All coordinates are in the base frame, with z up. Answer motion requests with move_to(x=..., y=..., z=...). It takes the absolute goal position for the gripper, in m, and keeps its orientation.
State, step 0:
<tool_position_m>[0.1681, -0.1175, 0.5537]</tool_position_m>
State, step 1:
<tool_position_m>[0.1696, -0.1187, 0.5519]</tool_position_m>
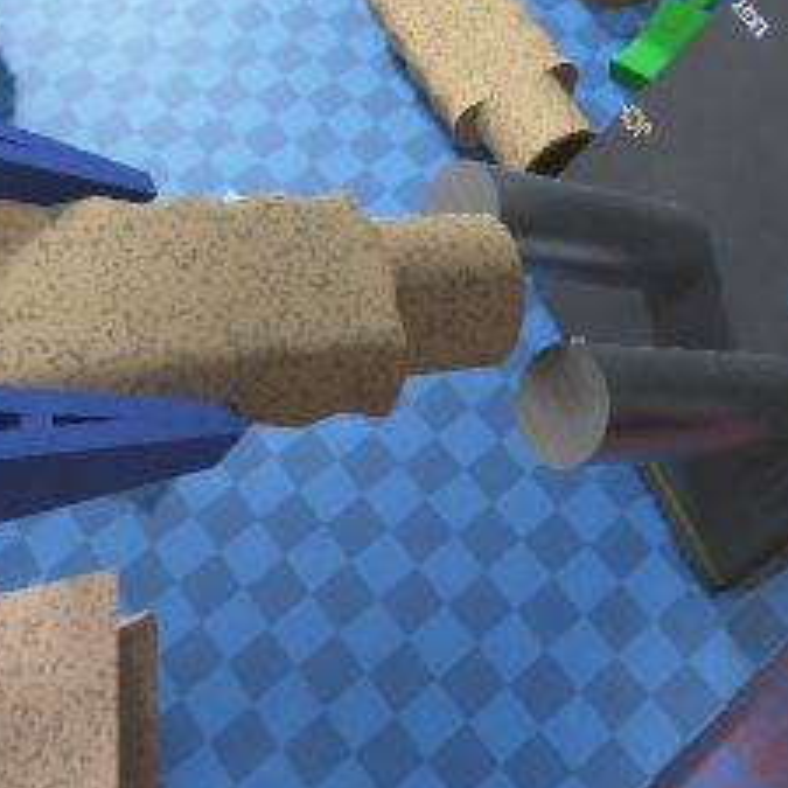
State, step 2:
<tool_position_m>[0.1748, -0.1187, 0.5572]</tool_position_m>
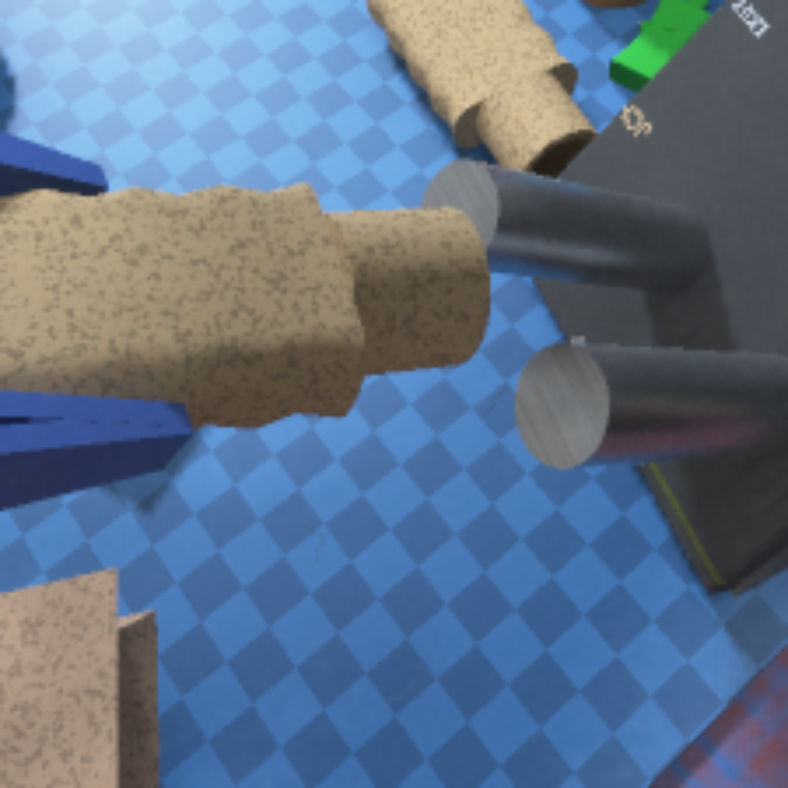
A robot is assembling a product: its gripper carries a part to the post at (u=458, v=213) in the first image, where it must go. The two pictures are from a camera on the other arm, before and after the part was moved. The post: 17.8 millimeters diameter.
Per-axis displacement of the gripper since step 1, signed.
[0.0052, 0.0000, 0.0053]
